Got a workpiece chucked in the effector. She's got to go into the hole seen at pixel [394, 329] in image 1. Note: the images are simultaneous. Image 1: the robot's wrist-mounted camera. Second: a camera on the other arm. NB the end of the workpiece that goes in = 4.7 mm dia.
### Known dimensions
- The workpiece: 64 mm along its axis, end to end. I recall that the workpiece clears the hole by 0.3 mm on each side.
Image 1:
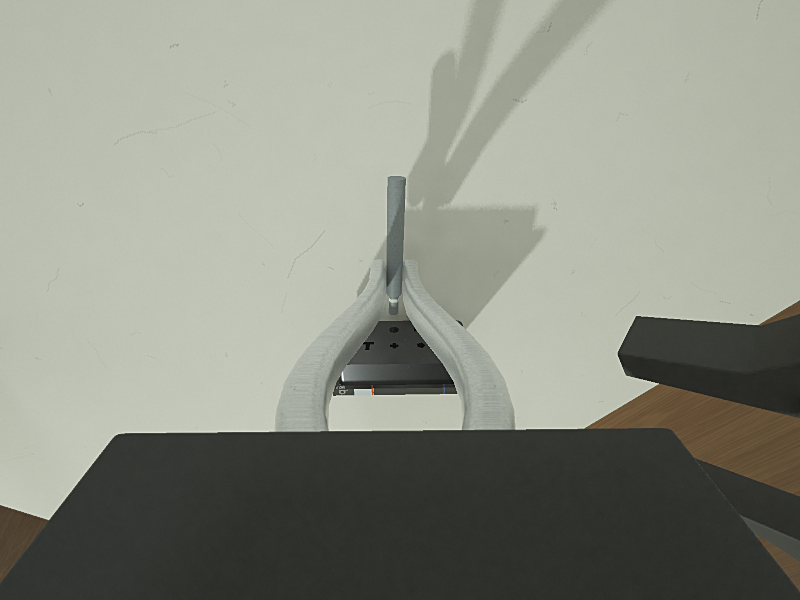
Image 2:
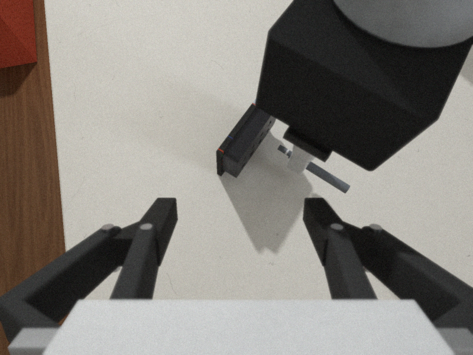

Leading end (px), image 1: (393, 312)
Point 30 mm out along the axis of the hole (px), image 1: (393, 280)
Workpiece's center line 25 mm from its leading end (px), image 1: (394, 266)
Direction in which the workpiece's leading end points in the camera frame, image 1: [-0.03, 0.85, 0.53]
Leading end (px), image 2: (278, 146)
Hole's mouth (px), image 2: (259, 141)
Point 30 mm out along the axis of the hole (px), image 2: (289, 159)
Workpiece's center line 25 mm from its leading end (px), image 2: (304, 163)
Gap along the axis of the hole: 17.1 mm
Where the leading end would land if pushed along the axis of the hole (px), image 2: (261, 136)
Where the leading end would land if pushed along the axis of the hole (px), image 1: (393, 340)
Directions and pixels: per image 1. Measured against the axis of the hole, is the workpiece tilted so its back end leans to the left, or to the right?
Right
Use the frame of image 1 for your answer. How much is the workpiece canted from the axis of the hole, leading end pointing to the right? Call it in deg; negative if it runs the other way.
-2
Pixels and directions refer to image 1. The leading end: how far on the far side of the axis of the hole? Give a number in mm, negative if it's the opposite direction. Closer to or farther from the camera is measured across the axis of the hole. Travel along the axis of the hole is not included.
-9.1
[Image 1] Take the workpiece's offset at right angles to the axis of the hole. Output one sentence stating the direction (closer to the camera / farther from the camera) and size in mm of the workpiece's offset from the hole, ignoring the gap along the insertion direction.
The workpiece is 9.1 mm closer to the camera.
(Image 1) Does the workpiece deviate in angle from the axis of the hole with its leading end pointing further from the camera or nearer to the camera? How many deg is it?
0 deg
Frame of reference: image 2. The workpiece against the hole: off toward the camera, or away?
toward the camera
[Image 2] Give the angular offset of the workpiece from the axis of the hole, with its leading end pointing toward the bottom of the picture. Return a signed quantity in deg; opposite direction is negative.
-1
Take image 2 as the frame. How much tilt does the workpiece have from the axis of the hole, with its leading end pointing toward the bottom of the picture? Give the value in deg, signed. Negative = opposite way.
-1
